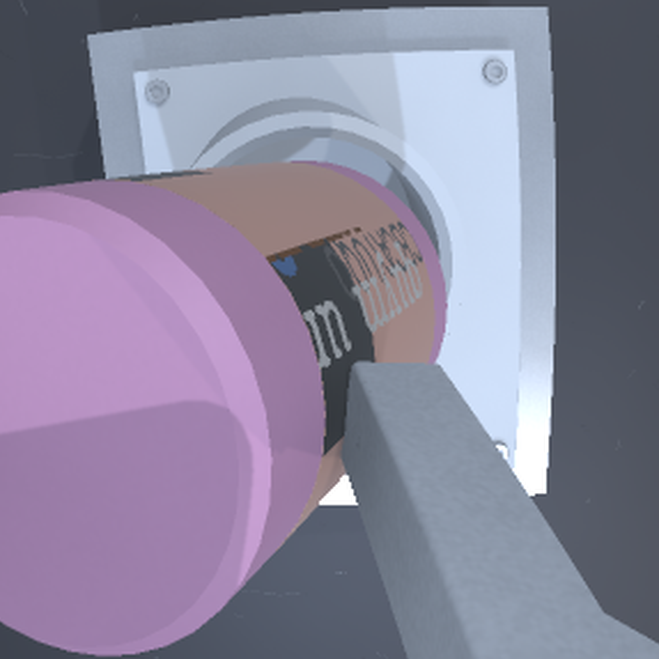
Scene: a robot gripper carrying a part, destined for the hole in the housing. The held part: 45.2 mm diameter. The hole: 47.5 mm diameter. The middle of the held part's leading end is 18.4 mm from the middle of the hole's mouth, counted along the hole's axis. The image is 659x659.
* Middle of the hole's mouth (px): (313, 268)
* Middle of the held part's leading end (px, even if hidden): (313, 299)
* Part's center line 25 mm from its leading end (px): (254, 328)
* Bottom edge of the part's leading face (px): (302, 418)
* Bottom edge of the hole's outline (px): (304, 390)
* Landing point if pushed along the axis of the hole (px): (308, 273)
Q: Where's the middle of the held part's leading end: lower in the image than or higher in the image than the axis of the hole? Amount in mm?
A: 1.1 mm lower
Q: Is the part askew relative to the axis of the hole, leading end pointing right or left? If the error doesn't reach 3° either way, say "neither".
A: Right
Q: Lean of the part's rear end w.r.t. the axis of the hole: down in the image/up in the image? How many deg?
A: 3° up
